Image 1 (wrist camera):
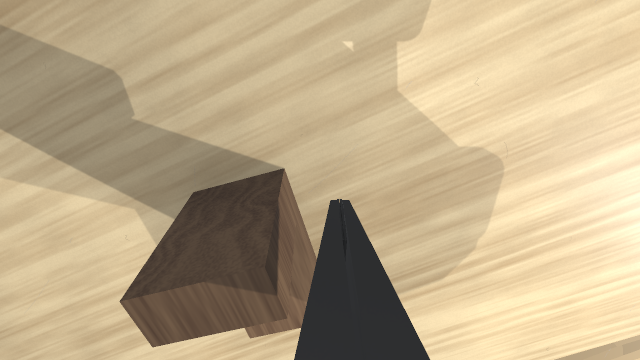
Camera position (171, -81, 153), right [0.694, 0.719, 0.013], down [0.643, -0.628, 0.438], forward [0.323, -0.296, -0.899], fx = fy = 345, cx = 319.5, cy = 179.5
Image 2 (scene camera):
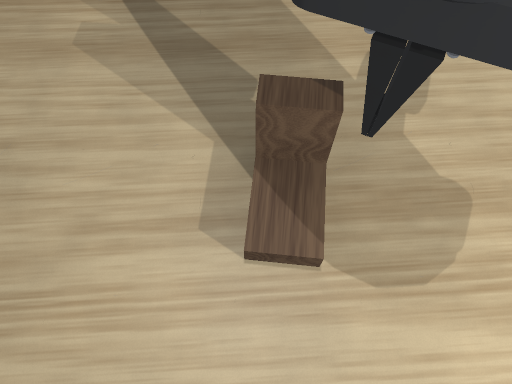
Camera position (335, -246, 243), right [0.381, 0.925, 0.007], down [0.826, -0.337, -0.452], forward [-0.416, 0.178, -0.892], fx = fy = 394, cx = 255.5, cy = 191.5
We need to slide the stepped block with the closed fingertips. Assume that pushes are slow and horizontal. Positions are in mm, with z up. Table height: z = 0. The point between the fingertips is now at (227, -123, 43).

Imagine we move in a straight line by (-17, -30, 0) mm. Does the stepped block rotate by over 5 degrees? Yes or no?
Yes

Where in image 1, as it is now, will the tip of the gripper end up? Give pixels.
(249, 236)

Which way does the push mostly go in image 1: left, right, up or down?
left

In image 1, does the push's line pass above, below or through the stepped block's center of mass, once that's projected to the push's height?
Above it
